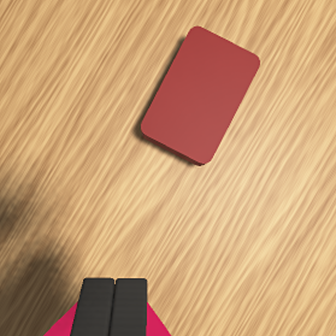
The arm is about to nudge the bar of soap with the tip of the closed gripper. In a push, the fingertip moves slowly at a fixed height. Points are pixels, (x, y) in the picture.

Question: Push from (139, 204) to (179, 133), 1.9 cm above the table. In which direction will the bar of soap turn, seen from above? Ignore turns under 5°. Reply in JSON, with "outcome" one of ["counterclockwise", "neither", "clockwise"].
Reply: {"outcome": "neither"}
